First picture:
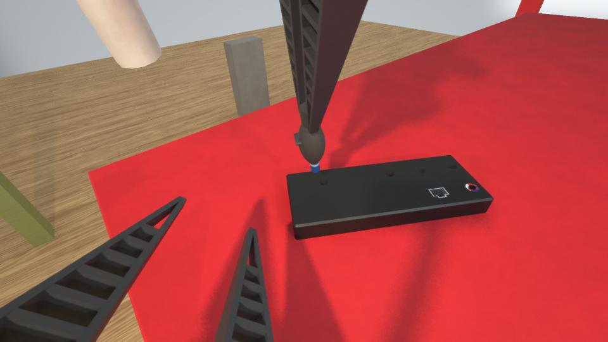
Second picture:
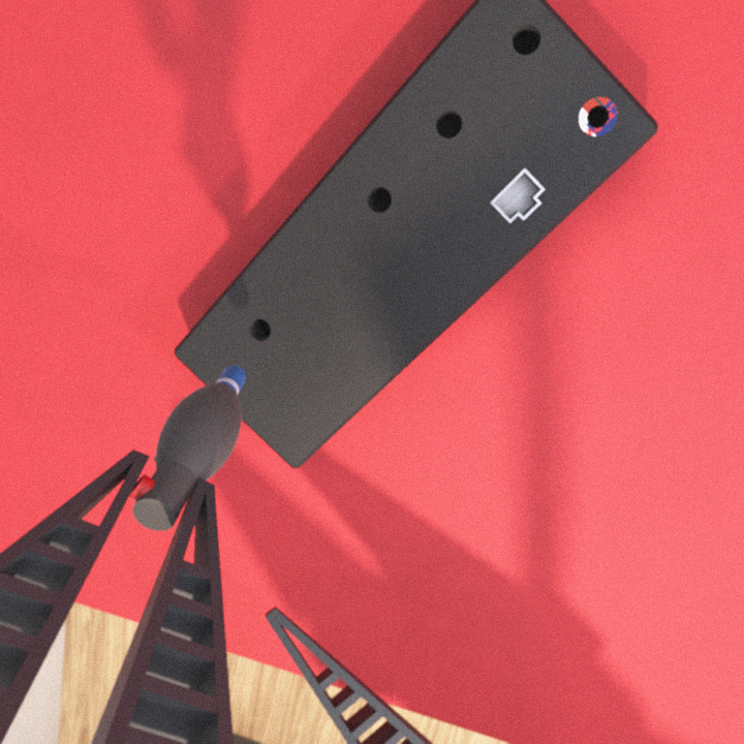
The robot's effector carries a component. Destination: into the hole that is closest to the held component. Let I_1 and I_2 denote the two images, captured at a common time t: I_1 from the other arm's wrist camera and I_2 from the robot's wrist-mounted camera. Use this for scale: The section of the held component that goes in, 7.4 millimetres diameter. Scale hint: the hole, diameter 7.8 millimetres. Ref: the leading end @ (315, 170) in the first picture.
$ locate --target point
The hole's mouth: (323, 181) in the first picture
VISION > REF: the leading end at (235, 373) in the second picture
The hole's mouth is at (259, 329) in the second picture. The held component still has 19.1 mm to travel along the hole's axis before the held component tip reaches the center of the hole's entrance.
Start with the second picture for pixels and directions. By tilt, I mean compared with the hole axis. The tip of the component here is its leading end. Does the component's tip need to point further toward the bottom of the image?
Yes
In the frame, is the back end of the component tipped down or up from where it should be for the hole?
down
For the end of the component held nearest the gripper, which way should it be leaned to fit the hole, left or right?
left
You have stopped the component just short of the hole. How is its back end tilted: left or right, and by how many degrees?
Right, 4°
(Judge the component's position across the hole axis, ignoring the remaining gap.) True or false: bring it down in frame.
False
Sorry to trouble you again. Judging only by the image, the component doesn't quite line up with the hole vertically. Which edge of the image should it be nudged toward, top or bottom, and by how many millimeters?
Top, 10.1 mm
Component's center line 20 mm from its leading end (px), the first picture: (313, 153)
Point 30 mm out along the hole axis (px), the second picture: (224, 351)
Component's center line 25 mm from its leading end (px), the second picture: (209, 418)
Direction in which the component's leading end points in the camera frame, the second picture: [0.10, -0.51, 0.86]
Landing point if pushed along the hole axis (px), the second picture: (256, 357)
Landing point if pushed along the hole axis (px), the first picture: (315, 187)
